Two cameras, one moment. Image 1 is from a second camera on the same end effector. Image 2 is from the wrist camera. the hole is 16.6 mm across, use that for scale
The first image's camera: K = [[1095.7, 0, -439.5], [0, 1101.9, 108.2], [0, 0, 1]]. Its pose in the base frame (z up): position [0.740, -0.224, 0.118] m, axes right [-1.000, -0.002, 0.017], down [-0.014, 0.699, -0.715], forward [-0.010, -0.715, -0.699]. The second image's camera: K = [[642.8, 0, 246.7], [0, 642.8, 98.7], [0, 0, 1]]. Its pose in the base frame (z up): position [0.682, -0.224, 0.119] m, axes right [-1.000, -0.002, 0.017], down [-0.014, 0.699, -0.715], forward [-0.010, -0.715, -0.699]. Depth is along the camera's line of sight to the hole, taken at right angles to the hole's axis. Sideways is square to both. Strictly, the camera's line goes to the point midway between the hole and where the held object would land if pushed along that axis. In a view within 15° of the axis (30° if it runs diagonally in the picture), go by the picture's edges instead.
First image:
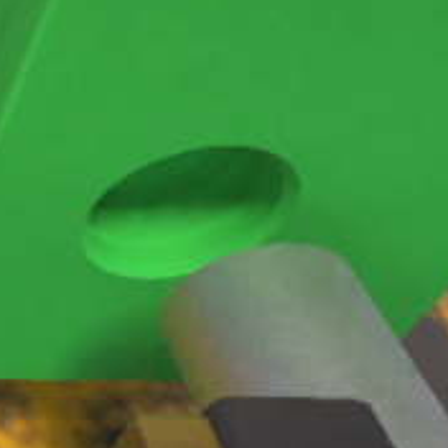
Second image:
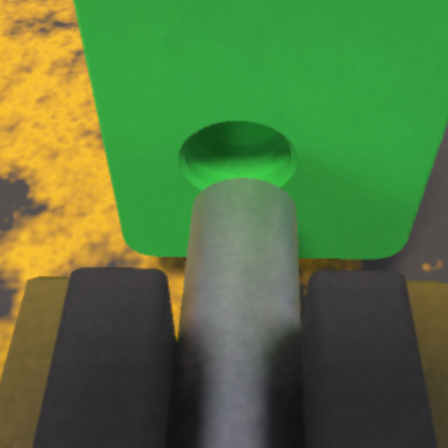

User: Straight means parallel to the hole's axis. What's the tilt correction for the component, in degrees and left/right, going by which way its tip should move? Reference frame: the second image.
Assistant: 1.6° left
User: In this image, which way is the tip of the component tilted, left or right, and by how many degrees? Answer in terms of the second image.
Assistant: Right, 1.6 degrees
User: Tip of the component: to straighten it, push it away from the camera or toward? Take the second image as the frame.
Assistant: Toward
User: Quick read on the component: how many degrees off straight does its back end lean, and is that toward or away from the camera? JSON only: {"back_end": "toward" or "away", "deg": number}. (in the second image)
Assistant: {"back_end": "toward", "deg": 3.1}
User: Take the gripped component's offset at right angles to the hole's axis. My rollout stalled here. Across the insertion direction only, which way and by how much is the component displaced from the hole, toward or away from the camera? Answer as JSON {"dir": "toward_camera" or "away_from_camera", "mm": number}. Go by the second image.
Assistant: {"dir": "toward_camera", "mm": 0.8}
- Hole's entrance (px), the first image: (187, 216)
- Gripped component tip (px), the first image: (253, 303)
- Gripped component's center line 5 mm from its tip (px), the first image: (281, 353)
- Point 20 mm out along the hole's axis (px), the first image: (293, 417)
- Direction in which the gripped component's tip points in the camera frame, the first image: [0.03, -0.66, 0.75]
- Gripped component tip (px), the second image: (244, 212)
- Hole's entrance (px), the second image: (237, 162)
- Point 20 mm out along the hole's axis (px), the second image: (235, 279)
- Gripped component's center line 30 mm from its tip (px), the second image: (235, 436)
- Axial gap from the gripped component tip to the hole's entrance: 10.0 mm
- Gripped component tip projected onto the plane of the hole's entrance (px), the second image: (244, 158)
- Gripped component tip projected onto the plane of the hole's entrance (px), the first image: (203, 210)
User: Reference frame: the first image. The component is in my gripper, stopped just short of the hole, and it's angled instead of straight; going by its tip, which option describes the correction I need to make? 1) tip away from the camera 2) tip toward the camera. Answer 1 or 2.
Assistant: 2
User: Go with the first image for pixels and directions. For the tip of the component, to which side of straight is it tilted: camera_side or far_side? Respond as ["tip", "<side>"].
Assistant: ["tip", "far_side"]
